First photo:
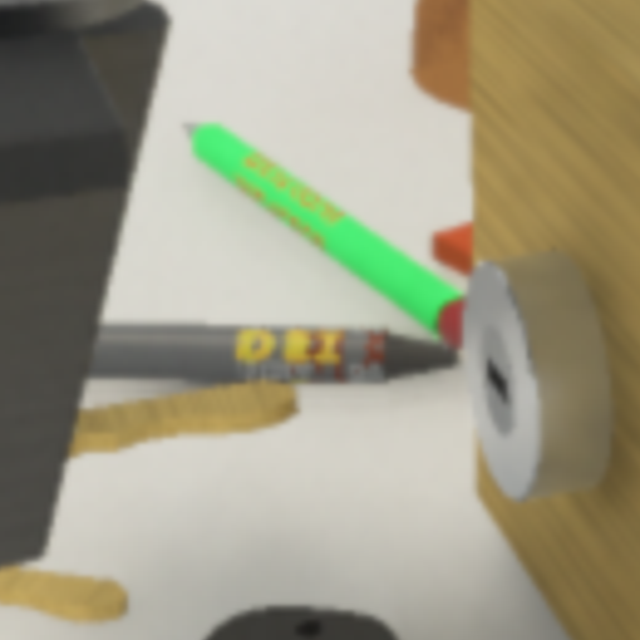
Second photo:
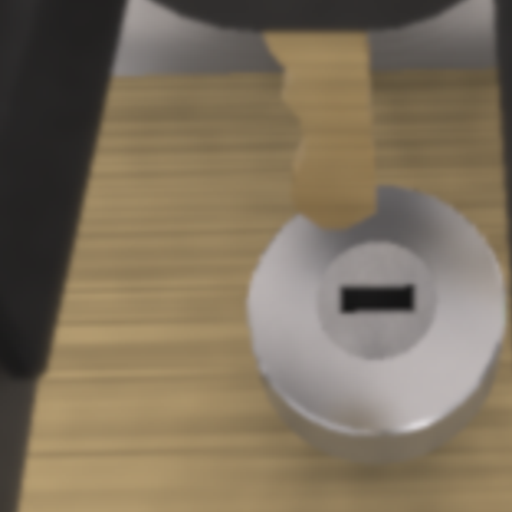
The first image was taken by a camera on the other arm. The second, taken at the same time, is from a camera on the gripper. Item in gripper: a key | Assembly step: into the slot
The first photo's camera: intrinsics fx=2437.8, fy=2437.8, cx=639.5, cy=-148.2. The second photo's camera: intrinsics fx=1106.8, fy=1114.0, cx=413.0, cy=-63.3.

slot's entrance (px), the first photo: (497,380)
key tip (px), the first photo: (296,400)
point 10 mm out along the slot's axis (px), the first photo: (420,393)
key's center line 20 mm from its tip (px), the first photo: (128,428)
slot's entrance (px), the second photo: (377,299)
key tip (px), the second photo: (334,216)
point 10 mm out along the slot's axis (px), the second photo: (374,259)
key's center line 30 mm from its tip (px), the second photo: (313,23)
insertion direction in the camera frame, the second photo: [0.00, 0.67, 0.74]
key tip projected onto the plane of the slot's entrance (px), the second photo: (346,329)
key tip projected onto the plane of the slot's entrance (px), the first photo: (506,365)
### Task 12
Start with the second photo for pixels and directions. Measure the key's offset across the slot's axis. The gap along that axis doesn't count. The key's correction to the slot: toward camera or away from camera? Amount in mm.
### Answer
Away from camera, 3.2 mm.
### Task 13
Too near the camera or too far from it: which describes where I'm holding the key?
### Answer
Too near the camera.
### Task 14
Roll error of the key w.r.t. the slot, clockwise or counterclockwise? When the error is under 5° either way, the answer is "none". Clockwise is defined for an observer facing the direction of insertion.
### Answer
none
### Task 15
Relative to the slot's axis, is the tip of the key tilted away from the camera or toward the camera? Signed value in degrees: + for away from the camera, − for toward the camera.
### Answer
0
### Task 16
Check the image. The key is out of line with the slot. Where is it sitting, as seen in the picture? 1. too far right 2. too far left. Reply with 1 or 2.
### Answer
2
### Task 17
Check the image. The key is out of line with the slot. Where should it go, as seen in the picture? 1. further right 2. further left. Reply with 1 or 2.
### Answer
1
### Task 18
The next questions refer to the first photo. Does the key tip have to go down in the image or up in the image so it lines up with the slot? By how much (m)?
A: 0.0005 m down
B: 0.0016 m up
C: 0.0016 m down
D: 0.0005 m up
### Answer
C
